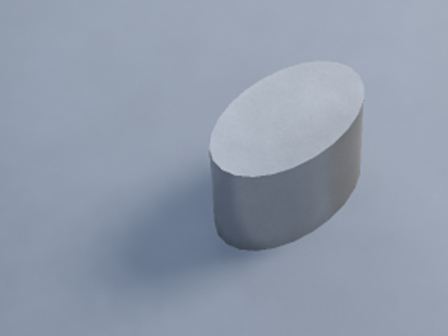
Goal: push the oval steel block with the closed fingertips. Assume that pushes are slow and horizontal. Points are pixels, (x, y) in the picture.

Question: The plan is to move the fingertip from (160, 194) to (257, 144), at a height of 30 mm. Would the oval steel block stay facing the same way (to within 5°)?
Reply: Yes.
